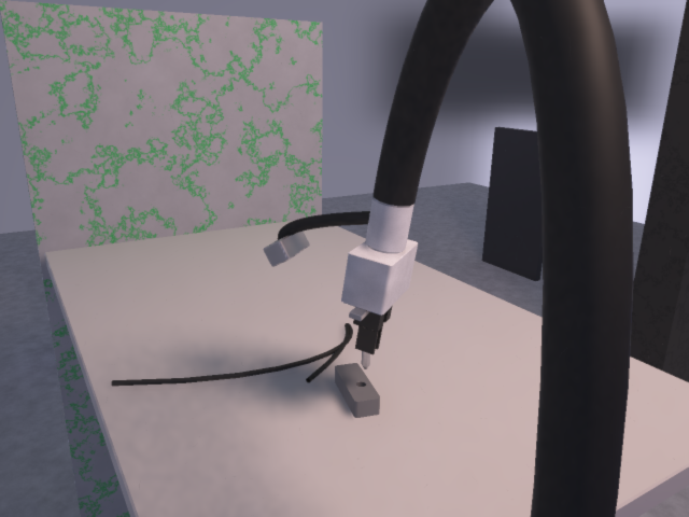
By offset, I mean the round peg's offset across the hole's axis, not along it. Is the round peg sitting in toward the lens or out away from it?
in

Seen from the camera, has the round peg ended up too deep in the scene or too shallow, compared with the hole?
Too shallow

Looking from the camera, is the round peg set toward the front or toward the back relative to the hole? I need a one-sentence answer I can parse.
It is set toward the front.

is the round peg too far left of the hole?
no

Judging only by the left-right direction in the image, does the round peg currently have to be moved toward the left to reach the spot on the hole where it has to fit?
Yes

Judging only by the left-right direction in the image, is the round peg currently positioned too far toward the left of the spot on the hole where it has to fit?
No
